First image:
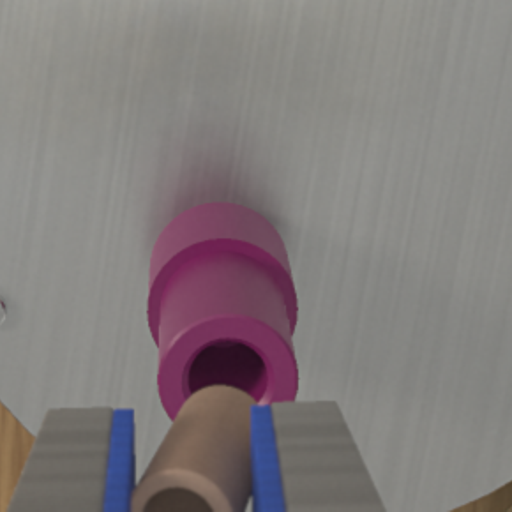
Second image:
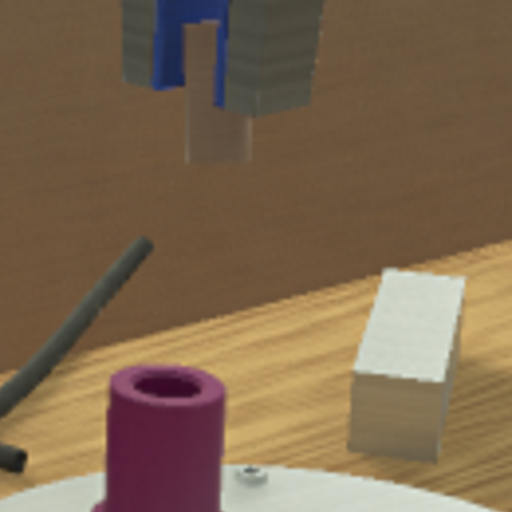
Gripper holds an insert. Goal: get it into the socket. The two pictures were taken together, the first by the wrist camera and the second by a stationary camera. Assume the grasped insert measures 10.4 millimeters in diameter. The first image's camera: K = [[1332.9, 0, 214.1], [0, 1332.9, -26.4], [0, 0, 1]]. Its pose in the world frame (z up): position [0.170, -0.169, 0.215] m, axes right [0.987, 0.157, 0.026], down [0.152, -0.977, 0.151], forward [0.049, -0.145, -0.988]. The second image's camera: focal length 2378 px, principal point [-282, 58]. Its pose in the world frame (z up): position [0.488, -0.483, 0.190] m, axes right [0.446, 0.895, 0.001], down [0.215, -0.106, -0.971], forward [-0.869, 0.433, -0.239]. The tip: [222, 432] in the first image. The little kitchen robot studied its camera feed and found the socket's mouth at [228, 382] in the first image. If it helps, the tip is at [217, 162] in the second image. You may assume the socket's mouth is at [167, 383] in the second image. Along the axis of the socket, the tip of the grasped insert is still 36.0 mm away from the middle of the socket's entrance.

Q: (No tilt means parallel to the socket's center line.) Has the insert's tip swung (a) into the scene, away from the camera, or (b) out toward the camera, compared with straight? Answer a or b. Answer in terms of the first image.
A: a
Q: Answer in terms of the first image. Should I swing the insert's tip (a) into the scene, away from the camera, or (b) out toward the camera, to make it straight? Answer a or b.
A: b
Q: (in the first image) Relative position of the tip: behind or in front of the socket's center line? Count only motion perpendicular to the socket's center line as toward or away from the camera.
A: In front
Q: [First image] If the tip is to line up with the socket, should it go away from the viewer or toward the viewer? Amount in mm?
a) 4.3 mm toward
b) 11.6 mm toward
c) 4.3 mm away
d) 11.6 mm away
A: d
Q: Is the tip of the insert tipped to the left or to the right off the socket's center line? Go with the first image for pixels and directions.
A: Right
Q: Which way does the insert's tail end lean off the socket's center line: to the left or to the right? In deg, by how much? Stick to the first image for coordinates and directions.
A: Left, 11 degrees
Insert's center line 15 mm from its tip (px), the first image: [196, 489]
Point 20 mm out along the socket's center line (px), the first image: [234, 456]
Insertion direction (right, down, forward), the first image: [-0.03, -0.15, 0.99]
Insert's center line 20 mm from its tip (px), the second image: [215, 41]
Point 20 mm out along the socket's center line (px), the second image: [173, 269]
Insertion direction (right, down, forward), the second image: [0.00, 0.97, 0.24]
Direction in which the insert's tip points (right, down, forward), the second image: [0.02, 1.00, 0.00]
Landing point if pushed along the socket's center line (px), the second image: [207, 365]
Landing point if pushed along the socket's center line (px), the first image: [214, 302]
